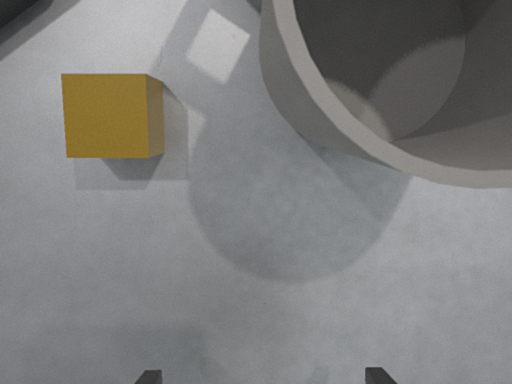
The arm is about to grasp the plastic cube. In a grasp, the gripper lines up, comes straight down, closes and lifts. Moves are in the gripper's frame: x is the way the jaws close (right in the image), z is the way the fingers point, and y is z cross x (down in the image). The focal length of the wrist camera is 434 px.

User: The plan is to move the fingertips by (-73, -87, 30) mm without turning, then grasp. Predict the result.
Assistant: It's held firmly, and lifts cleanly.
